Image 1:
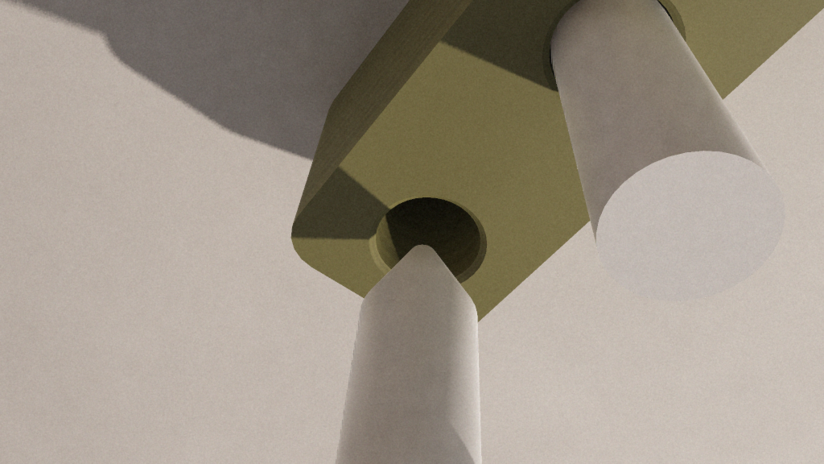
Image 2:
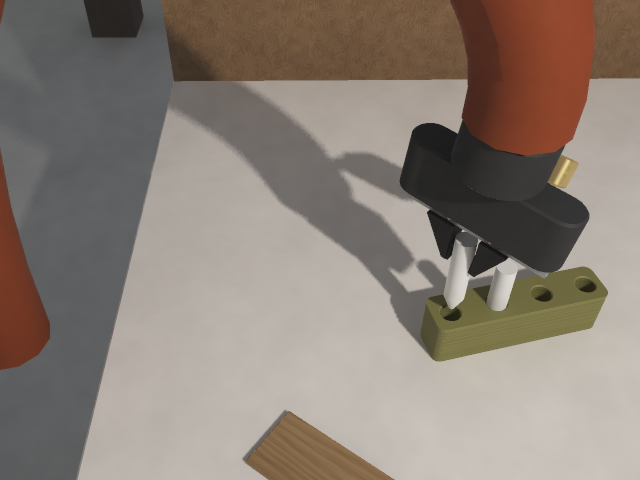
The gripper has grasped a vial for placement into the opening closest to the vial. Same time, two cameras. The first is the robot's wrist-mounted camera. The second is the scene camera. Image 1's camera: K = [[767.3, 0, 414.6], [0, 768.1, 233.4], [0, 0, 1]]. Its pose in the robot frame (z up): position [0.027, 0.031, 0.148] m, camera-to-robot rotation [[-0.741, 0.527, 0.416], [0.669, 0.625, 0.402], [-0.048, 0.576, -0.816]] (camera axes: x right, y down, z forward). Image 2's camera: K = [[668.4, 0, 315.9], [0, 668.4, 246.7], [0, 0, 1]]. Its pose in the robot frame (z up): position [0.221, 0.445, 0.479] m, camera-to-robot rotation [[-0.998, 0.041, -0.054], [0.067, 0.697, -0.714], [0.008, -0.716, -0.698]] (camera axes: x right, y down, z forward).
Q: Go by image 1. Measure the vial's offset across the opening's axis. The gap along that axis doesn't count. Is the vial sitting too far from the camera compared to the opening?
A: No

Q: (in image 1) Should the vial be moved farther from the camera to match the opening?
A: Yes

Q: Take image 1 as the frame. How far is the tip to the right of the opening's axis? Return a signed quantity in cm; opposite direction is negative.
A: -0.07

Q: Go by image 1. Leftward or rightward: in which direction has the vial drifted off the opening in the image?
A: Leftward
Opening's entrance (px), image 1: (427, 245)
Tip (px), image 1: (422, 255)
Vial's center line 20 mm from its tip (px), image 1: (417, 340)
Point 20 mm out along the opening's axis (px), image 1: (423, 325)
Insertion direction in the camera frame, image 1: [0.05, -0.58, 0.82]
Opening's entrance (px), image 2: (450, 312)
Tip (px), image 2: (451, 307)
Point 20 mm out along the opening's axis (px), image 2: (453, 296)
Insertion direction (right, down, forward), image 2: [-0.01, 0.72, 0.70]
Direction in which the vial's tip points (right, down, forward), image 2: [-0.01, 0.72, 0.70]
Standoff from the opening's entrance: 0.46 cm
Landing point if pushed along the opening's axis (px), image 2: (450, 310)
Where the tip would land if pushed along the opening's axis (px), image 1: (423, 238)
